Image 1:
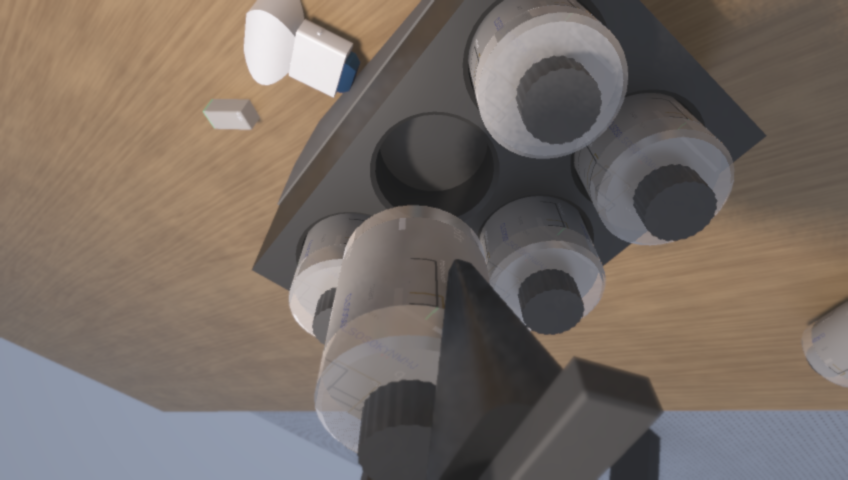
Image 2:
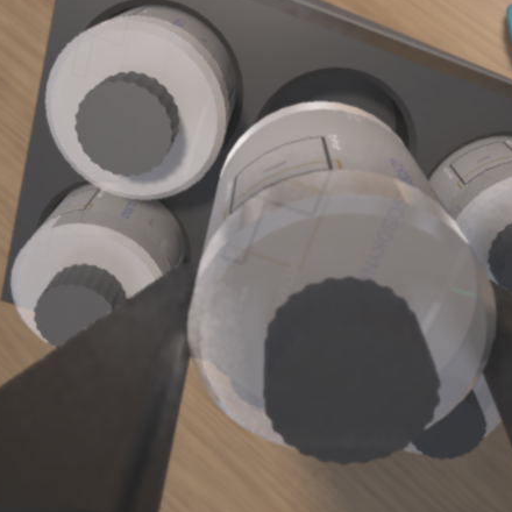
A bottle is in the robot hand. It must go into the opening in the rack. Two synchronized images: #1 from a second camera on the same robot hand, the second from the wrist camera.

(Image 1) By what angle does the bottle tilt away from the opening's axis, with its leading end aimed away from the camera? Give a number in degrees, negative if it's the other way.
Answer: 0.8

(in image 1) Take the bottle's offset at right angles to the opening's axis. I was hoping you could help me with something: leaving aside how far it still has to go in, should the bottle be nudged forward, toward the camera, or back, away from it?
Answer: forward

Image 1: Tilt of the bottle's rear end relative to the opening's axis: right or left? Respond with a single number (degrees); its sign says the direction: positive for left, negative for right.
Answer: -0.1
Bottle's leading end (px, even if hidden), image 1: [414, 263]
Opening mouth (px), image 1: [434, 173]
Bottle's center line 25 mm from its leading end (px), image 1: [413, 314]
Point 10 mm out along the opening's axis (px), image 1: [435, 185]
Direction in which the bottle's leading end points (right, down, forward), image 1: [0.00, -0.56, 0.83]
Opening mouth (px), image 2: [332, 153]
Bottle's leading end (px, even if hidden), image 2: [317, 199]
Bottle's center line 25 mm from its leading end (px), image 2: [325, 245]
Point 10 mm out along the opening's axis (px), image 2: [335, 163]
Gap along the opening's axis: 51.8 mm
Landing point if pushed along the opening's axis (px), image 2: [308, 137]
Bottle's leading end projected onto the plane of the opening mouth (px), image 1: [416, 185]

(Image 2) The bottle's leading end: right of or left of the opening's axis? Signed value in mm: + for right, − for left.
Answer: -6.3

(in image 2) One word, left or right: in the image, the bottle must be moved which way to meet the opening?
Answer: right
